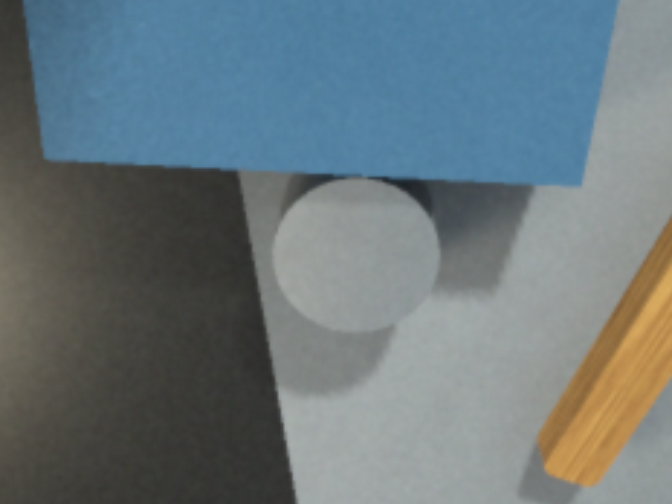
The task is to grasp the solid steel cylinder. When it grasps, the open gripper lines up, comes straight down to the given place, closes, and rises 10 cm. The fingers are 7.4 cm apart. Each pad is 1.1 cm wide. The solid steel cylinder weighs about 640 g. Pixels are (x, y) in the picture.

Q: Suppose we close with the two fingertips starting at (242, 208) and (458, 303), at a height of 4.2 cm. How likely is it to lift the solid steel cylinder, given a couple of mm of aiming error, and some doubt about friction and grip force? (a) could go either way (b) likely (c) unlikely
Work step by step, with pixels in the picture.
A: Way in: clear.
Between the pads: nothing. They close 0.5 cm short of it.
Answer: c
